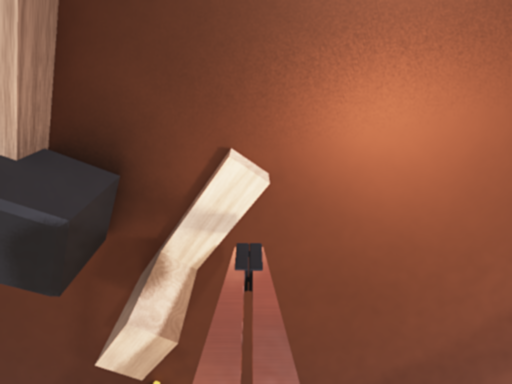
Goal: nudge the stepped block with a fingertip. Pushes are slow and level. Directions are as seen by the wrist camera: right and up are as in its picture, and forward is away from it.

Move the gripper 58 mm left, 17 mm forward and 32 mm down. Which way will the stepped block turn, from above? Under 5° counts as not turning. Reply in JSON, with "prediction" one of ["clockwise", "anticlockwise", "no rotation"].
{"prediction": "no rotation"}

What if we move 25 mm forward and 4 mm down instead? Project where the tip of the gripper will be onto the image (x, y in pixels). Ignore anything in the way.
(250, 250)

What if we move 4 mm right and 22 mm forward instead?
(256, 244)
